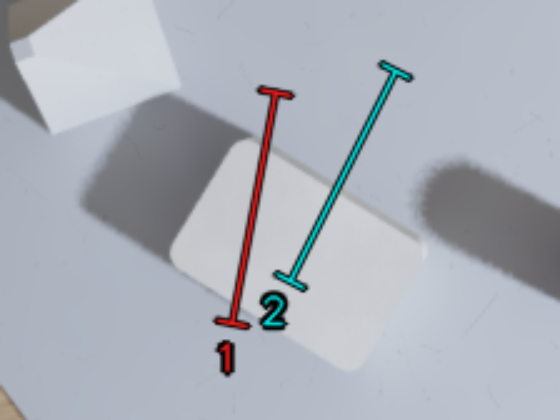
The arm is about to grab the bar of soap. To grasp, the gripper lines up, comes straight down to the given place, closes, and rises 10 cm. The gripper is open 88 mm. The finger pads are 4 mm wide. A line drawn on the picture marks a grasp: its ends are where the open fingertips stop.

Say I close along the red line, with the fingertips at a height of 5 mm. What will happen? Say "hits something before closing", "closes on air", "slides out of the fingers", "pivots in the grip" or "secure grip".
secure grip
